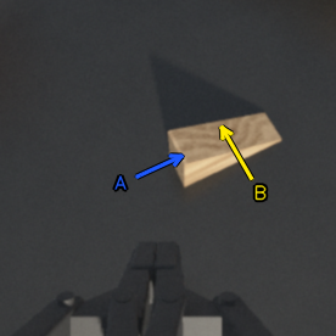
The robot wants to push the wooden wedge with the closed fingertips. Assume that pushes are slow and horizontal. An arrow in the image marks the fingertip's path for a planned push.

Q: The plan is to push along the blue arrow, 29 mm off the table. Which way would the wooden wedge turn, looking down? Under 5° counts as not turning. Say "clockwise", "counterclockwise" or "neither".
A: neither
